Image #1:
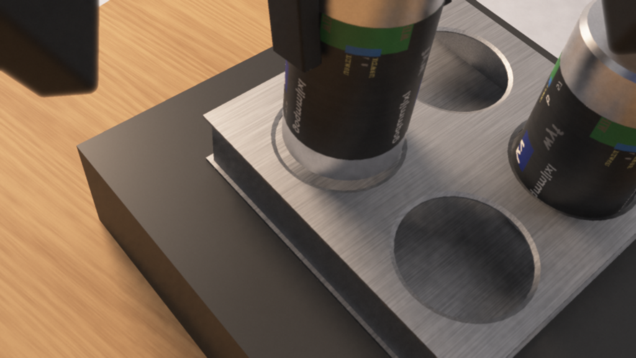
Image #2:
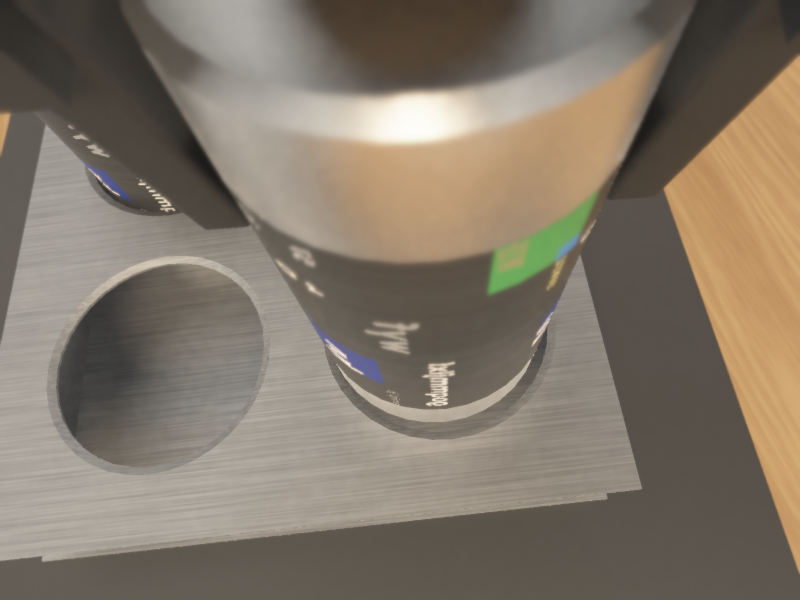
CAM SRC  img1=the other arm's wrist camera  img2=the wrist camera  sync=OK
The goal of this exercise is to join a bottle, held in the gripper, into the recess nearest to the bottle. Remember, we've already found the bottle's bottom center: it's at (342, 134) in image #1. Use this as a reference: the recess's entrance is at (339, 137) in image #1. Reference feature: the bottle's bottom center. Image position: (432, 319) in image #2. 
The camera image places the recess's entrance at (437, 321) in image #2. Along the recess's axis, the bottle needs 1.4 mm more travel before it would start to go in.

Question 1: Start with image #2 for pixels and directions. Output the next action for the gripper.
Move the bottle 1.3 mm right. Then guide it straight in.
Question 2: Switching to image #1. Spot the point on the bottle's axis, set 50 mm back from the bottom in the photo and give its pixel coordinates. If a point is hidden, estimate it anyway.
(357, 49)
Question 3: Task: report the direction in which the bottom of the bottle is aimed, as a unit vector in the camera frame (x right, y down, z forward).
[-0.08, 0.59, 0.80]
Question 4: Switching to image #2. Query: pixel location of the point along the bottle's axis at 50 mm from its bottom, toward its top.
(425, 216)
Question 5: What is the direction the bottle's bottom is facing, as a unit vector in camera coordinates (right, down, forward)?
[0.08, 0.40, 0.91]
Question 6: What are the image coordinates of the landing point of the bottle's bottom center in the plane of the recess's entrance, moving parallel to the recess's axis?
(432, 321)
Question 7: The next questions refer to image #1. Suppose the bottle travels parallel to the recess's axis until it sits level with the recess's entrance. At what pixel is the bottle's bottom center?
(342, 136)
